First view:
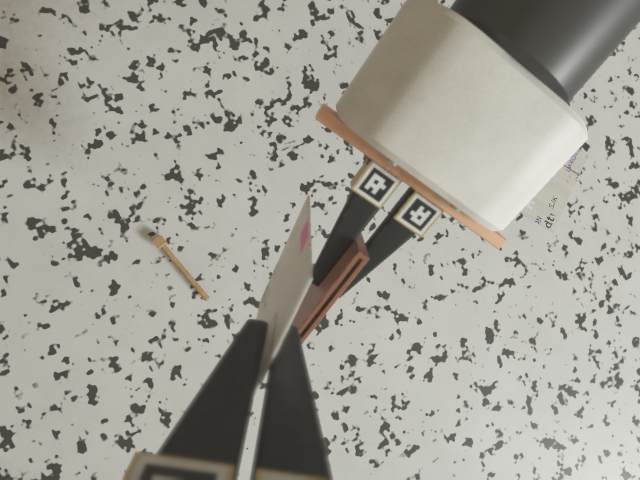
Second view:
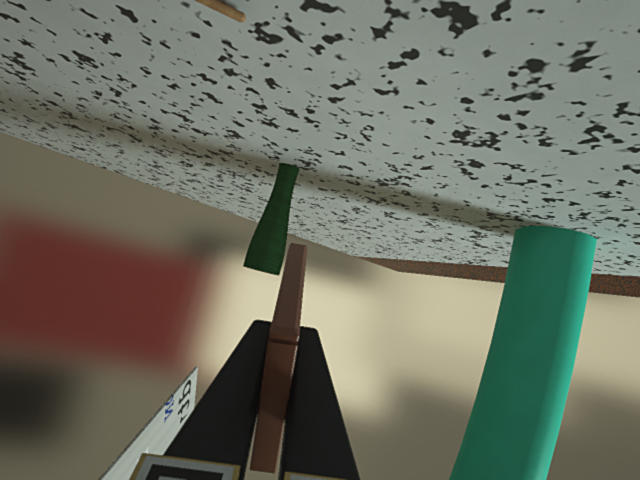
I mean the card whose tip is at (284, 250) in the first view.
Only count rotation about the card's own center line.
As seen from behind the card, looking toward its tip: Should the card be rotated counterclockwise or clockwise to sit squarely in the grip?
counterclockwise
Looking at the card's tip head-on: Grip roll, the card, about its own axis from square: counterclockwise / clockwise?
counterclockwise
